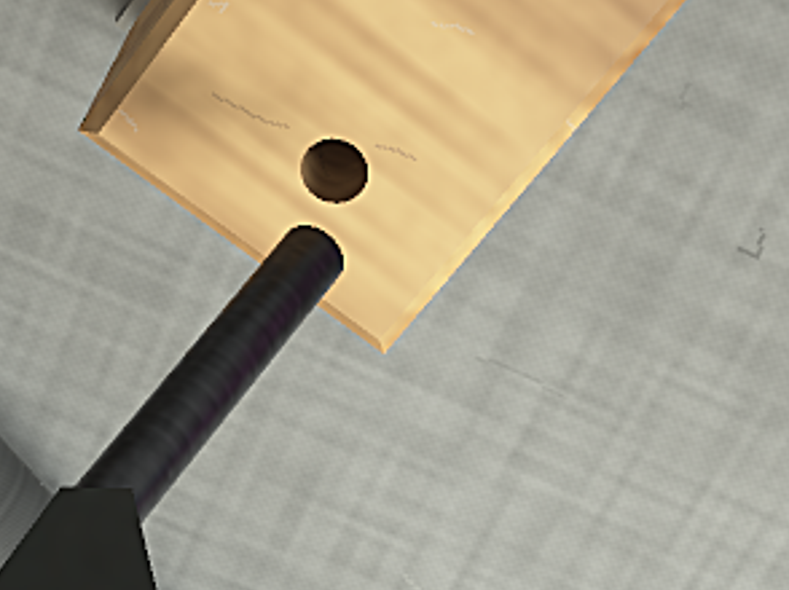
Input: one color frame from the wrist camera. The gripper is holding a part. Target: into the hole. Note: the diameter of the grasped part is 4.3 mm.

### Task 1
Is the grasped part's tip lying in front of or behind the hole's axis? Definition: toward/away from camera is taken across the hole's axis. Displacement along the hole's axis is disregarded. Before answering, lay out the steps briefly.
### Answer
Tip at x=313, y=254, hole at x=334, y=171
Gap along the axis ≈ 12.2 mm
Pushed straight in, it lands at x=333, y=183
Its miss has a component of 11.9 px away from the viewer
Scale that way ≈ 13.75 px/mm
Offset = 11.9 / 13.75 = 0.9 mm
Final answer: behind
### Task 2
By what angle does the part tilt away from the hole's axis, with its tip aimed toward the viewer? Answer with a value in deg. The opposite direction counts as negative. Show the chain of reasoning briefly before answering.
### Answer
Tip at x=313, y=254
20 mm back along its center line: x=167, y=432
If it were straight, that would be at x=274, y=391
The difference has a component of 81.6 px away from the viewer
At about 15.1 px/mm, that's 81.6 / 15.1 = 5.4 mm
Its rear end leans asin(5.4 / 20) = 16° that way, so its tip points toward the viewer
Final answer: 16
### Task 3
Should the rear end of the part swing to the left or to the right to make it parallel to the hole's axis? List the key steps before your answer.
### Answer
Tip at x=313, y=254
20 mm back along its center line: x=167, y=432
If it were straight, that would be at x=274, y=391
The difference has a component of 93.1 px to the left
At about 17.23 px/mm, that's 93.1 / 17.23 = 5.4 mm
Its rear end leans asin(5.4 / 20) = 16° that way, so its tip points to the right
Final answer: right
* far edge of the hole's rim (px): x=325, y=201
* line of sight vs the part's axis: 43 degrees
